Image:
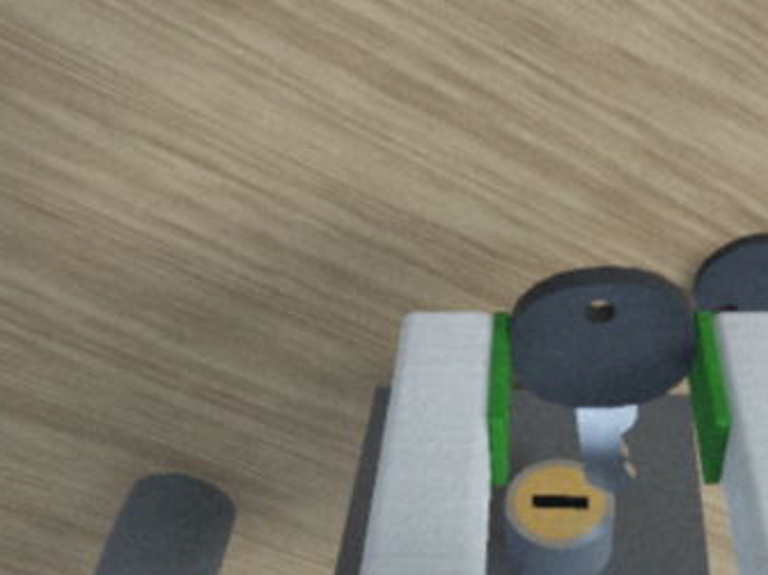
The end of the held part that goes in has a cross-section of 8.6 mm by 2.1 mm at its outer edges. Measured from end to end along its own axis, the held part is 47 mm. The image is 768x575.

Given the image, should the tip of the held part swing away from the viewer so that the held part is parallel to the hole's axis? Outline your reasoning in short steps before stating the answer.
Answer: If it were straight, the held part would be seen about 38° from end-on
It's seen about 33° from end-on
Its back end leans 38 - 33 = 5° toward the viewer, so its tip points away from the viewer
Answer: no
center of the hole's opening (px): (560, 502)
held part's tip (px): (613, 486)
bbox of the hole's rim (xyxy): [531, 494, 588, 509]
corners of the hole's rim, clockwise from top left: (531, 494), (588, 496), (588, 509), (531, 507)
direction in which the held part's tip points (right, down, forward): [0.10, 0.66, 0.74]
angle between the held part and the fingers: 84°
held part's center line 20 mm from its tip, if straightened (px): (621, 399)
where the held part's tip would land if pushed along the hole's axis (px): (611, 504)
